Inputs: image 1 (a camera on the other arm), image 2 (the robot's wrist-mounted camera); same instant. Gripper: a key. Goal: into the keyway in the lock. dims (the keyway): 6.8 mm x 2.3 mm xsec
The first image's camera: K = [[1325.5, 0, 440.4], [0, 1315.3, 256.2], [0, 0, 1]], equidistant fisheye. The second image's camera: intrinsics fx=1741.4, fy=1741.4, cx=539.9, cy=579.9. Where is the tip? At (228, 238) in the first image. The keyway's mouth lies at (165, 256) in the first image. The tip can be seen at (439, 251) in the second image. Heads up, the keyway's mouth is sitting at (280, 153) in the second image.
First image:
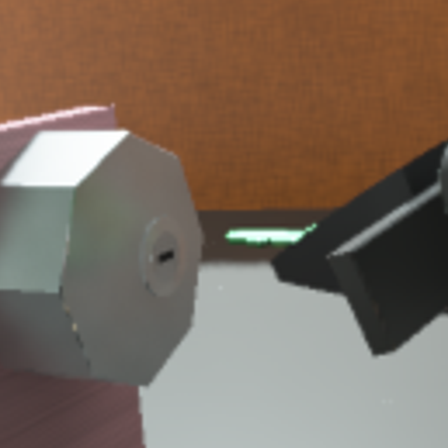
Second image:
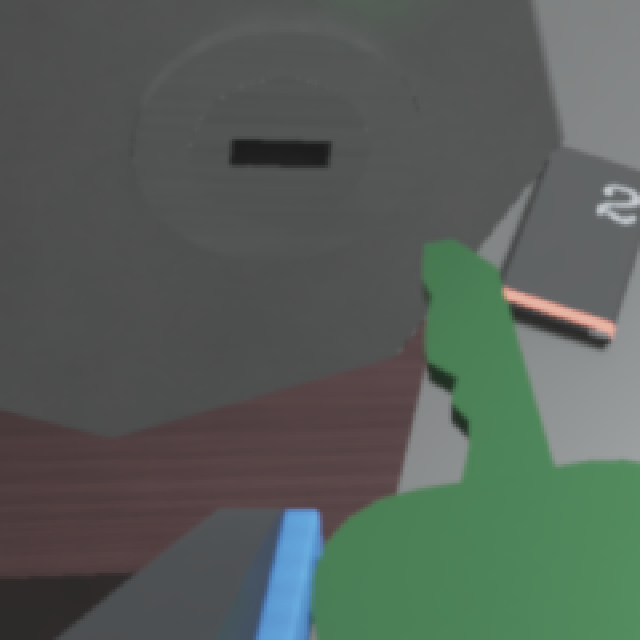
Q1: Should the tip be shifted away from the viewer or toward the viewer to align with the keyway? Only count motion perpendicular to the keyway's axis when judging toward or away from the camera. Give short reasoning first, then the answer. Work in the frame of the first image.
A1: The first image: tip at (228, 238), keyway at (165, 256)
The second image: tip at (439, 251), keyway at (280, 153)
Let g be the gap along the axis, d the offset away from the first image's camera, and s the offset downward in the first image
s ≈ -5.1 mm
In the first image it looks 15.1 mm out along the axis: 0.85 g + 0.53 d = 15.1
In the second image it looks 8.7 mm across the axis (right is positive): 0.89 d - 0.46 s = 8.7
Solving: g = 13.3 mm, d = 7.1 mm
Final answer: toward
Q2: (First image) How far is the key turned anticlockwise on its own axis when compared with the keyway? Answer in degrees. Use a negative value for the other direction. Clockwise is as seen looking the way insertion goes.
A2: +12
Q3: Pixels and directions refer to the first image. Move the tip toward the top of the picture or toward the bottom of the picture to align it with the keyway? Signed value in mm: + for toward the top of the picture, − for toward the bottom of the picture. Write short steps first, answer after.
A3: Tip at (228, 238), keyway at (165, 256)
Gap along the axis ≈ 13.4 mm
Pushed straight in, it lands at (181, 236)
Its miss has a component of 20.7 px toward the top of the picture
Scale that way ≈ 4.08 px/mm
Offset = 20.7 / 4.08 = 5.1 mm
Final answer: -5.1
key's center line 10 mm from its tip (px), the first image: (265, 239)
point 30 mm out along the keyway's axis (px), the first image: (275, 261)
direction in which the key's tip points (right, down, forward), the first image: [-0.94, -0.04, 0.35]
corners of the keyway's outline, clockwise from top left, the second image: (231, 137), (332, 141), (328, 168), (228, 165)
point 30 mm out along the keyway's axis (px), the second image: (346, 488)
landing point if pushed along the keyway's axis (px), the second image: (404, 117)
